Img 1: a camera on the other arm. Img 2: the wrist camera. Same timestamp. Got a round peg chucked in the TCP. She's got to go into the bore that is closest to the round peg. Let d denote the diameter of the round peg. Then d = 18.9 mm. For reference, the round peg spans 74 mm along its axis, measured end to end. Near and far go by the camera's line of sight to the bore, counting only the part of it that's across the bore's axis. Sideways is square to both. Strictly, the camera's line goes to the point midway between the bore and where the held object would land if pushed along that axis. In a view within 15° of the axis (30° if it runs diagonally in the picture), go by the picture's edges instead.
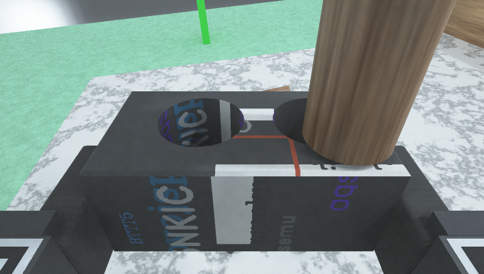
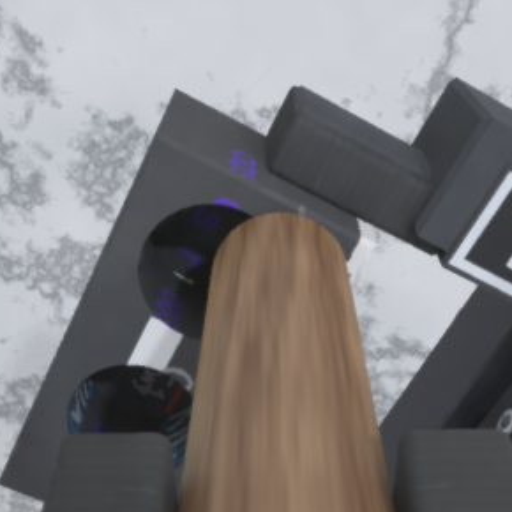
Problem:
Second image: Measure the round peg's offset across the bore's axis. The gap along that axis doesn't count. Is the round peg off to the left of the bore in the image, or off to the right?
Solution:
It's off to the right.

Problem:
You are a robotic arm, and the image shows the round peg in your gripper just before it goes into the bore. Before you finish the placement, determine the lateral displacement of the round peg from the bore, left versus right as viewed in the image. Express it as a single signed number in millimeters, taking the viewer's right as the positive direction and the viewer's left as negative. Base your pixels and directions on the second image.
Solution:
+9 mm

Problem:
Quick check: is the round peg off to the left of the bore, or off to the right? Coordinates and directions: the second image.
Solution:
It's off to the right.

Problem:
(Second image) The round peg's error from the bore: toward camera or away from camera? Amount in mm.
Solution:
Toward camera, 1 mm.
